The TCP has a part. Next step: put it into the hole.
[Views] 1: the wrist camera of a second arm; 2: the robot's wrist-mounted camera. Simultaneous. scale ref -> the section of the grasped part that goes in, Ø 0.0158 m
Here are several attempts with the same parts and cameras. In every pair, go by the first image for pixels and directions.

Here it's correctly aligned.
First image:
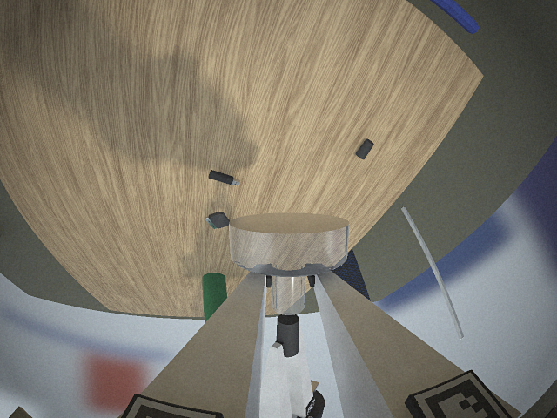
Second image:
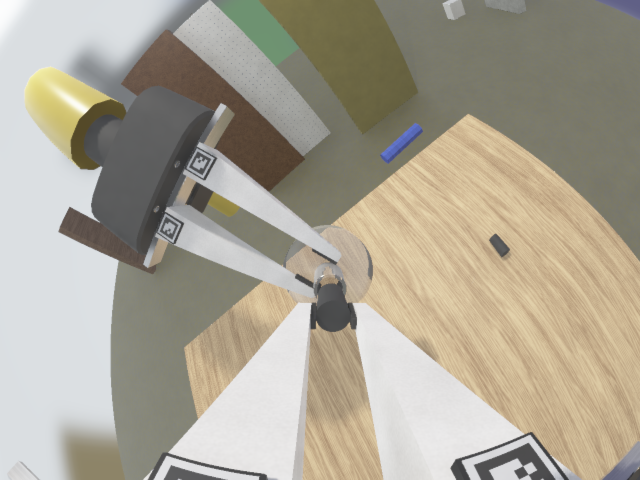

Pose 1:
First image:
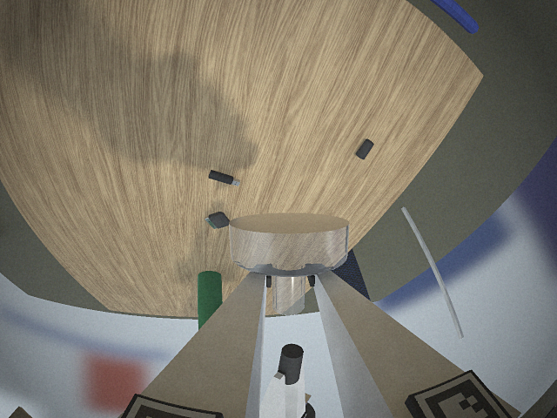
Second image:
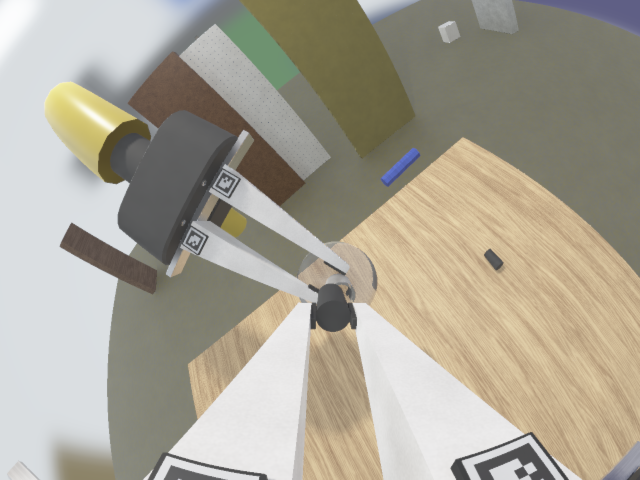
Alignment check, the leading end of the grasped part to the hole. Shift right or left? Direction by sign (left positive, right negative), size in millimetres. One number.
3.6
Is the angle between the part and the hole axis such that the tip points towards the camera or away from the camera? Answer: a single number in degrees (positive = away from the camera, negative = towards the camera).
-2
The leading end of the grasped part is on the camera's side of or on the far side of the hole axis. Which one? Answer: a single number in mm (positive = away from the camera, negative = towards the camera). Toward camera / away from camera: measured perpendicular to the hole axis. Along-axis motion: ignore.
-11.7
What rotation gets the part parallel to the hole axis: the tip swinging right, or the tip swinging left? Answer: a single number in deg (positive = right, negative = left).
-5
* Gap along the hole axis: 28.7 mm

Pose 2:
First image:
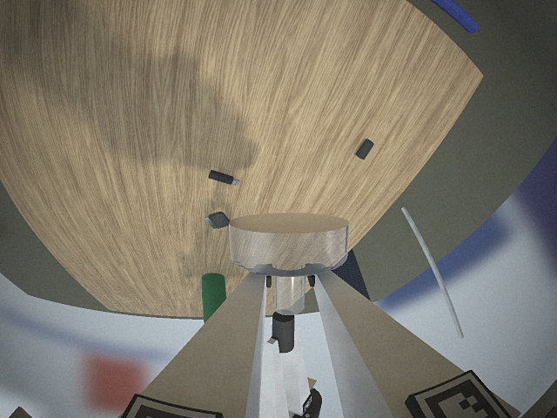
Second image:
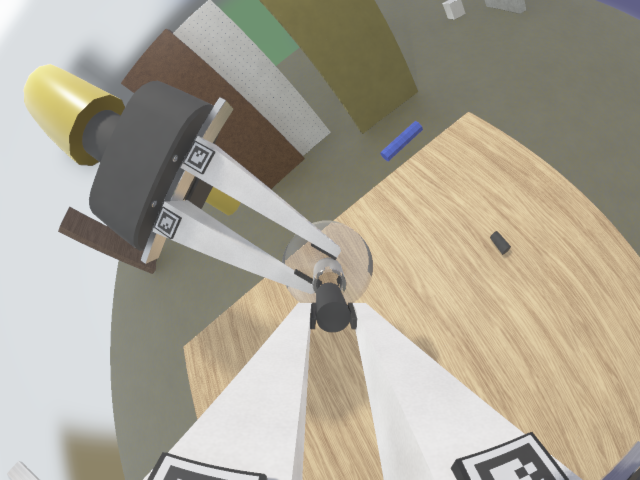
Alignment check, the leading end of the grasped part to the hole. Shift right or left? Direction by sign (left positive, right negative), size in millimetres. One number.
-3.2
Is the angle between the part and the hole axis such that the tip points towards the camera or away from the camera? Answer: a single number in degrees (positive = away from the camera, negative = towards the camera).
-3
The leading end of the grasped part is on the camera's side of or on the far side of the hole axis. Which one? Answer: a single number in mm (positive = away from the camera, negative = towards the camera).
1.0
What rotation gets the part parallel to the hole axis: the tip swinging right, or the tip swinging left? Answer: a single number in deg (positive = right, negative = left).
-1
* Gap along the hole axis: 7.4 mm
